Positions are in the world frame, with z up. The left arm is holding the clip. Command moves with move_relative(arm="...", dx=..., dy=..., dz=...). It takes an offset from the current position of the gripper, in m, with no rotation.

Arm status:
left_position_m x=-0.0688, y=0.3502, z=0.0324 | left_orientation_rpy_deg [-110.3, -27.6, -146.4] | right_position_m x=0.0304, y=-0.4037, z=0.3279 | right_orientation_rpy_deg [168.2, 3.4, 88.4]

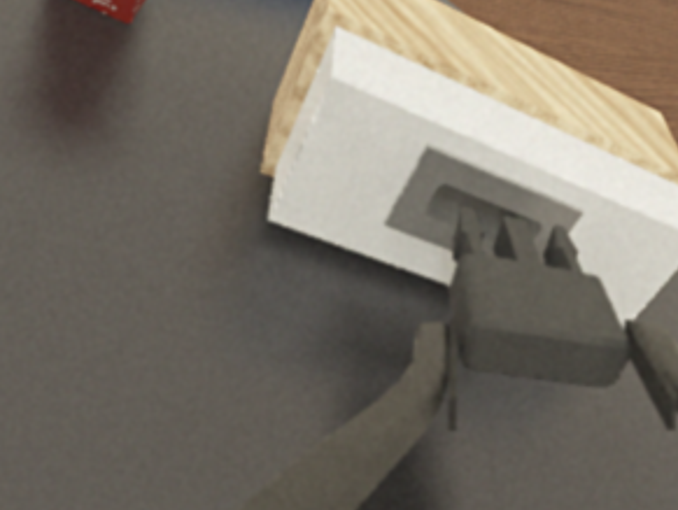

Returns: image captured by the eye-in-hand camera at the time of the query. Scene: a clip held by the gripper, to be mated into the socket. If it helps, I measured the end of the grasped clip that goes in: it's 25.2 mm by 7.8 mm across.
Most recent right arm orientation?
[168.2, 3.4, 88.4]
